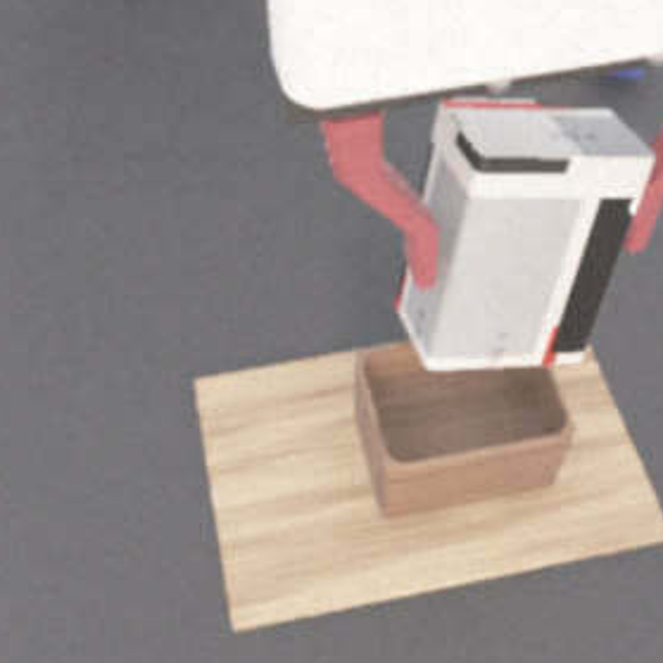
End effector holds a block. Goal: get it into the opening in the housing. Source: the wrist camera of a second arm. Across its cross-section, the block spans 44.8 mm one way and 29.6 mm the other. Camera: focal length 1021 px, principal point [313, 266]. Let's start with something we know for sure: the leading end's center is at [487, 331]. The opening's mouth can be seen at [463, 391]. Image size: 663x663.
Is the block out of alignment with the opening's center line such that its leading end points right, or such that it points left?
left
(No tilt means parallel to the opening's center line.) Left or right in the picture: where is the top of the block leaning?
Right
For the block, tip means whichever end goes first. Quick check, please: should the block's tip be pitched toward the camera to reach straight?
No
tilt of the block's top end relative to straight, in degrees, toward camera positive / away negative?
-20°
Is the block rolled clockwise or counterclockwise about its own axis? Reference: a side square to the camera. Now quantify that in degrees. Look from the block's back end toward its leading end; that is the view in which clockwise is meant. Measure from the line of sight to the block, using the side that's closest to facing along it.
counterclockwise, 31 deg
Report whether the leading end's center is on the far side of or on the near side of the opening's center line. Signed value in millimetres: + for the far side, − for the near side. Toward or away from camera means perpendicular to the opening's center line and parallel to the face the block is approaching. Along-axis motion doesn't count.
9.0
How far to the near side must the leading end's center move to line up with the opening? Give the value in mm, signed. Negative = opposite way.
9.0
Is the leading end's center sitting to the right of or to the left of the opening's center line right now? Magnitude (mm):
right, 2.8 mm
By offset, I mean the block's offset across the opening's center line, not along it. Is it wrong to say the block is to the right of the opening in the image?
No
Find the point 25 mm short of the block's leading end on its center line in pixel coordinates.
[509, 254]
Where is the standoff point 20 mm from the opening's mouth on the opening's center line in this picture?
[471, 353]
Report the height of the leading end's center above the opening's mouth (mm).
18.8 mm
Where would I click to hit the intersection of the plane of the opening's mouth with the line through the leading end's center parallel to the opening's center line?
[478, 367]
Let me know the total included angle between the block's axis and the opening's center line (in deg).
21 deg
